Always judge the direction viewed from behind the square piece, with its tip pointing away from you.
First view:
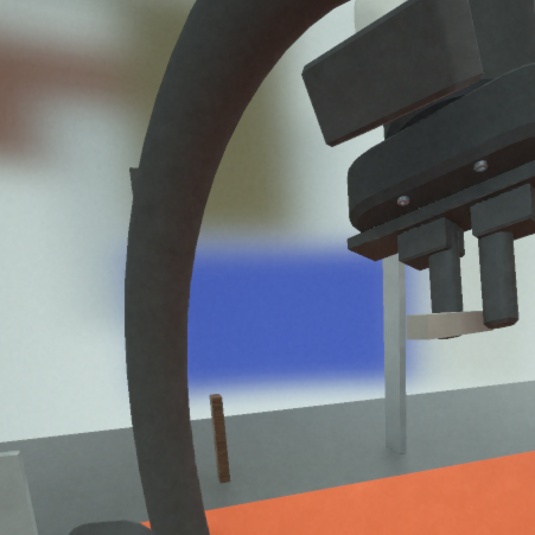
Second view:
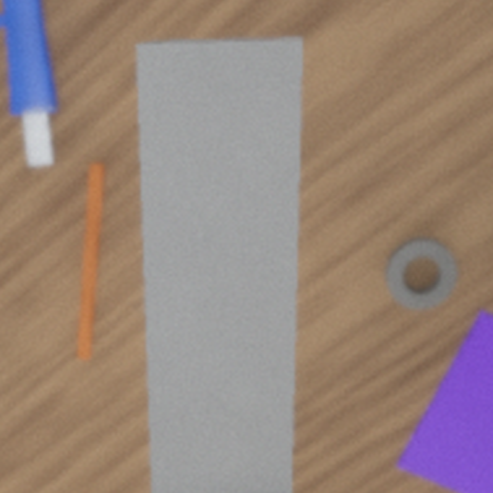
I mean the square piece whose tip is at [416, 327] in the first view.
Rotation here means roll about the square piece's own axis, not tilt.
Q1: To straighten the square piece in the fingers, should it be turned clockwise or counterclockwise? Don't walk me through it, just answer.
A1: clockwise

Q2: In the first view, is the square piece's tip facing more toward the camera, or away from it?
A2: toward
